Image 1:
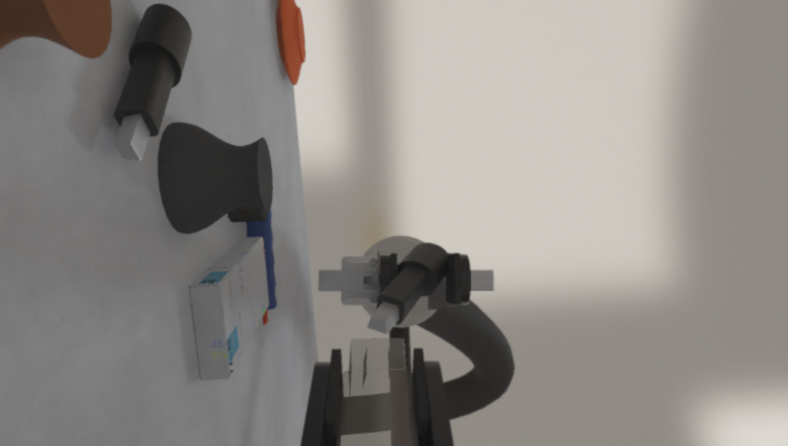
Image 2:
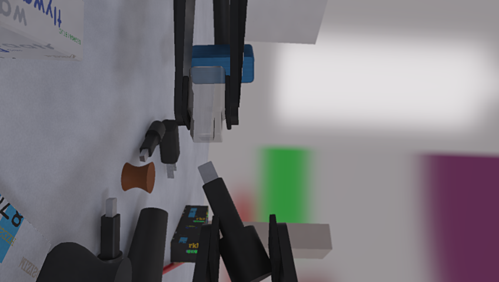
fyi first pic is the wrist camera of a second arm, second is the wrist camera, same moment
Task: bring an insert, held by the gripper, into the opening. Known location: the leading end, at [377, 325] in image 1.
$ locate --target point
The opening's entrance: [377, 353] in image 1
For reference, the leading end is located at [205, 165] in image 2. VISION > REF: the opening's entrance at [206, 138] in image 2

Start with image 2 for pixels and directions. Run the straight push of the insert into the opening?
No. Tilt the insert's tail end 22 degrees left and 14 degrees farther from the camera, pivoting on its leading end. Roll it 5 degrees clockwise, as seen from its tail end. Shift the insert 2.3 mm farther from the camera. Then slide it straight in.
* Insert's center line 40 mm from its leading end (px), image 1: [424, 266]
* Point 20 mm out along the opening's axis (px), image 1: [377, 299]
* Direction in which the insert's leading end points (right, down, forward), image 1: [-0.37, 0.31, -0.88]
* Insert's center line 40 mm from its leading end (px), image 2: [246, 261]
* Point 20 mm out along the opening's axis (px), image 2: [205, 186]
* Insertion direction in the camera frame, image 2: [-0.02, -0.94, 0.34]
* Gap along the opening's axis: 12.2 mm
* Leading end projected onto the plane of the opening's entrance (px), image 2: [206, 136]
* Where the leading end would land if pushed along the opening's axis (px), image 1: [377, 360]

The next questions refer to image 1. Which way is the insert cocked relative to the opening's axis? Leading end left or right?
Left
